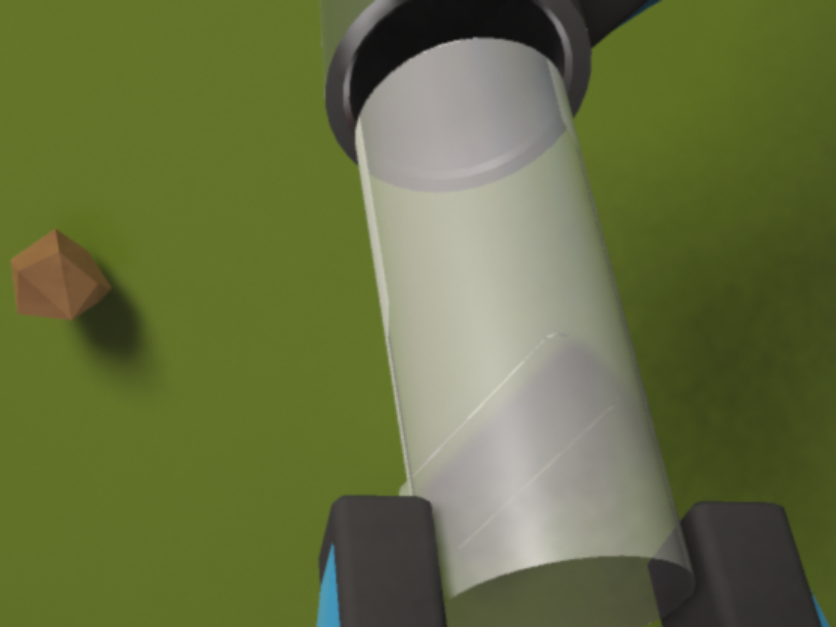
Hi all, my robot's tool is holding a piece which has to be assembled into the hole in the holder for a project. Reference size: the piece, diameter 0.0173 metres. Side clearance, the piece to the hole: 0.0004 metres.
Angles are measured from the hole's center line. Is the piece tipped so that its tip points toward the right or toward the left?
Its tip points toward the left.
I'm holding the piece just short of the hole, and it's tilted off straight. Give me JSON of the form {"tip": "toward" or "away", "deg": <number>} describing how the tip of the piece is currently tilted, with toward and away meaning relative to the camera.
{"tip": "toward", "deg": 7.4}
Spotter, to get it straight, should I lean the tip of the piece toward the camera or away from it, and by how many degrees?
Away from the camera, 7.4°
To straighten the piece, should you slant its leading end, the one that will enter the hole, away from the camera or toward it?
away
